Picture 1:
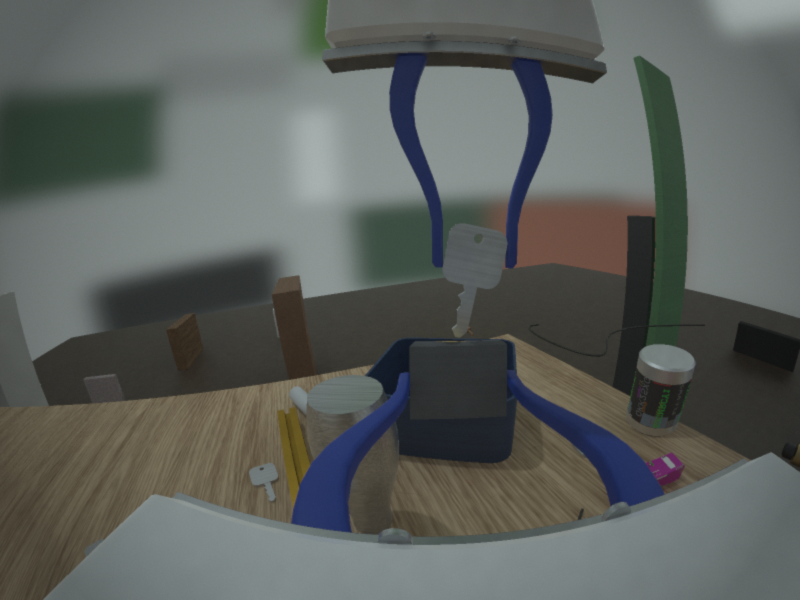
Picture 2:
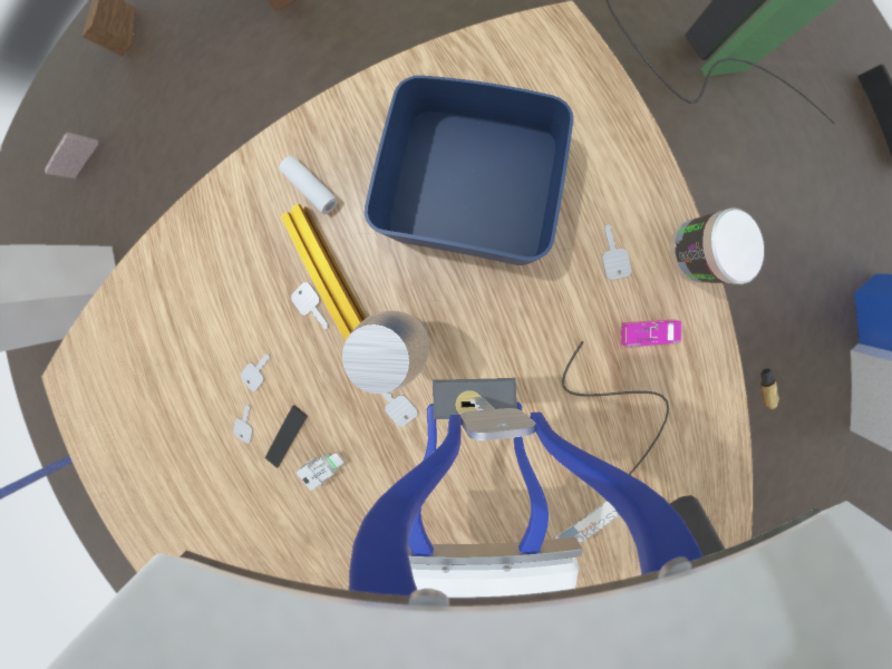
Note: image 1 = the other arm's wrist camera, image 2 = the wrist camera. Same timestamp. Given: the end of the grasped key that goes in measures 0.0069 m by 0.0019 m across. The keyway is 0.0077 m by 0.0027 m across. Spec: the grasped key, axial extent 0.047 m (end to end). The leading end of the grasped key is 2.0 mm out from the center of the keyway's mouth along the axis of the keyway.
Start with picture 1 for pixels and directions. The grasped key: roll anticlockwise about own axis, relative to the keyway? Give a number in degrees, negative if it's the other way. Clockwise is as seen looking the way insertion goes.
1.5
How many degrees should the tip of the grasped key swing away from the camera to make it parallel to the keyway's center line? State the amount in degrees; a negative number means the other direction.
-16.7
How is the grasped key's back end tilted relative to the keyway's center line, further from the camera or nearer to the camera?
nearer
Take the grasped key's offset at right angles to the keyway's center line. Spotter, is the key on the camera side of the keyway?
No
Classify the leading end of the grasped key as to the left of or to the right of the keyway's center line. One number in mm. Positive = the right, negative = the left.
2.6
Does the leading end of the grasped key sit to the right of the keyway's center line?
yes
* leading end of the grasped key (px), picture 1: (457, 336)
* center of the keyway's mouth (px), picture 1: (451, 341)
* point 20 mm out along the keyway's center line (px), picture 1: (450, 294)
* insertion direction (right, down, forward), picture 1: [0.01, 0.99, -0.12]
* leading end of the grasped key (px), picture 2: (475, 398)
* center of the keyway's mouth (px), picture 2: (469, 404)
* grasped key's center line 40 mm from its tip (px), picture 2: (500, 427)
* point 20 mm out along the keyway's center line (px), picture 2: (469, 403)
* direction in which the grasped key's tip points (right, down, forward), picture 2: [-0.16, -0.08, 0.98]
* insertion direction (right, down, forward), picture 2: [0.06, 0.22, 0.97]
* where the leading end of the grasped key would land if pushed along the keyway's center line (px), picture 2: (475, 398)
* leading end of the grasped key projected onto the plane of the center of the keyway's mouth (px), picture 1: (457, 341)
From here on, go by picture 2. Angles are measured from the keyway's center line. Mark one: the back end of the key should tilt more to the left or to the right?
left
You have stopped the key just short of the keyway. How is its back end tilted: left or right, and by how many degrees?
Right, 12.3°
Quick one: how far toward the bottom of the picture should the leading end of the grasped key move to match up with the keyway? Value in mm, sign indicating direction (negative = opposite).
2.5
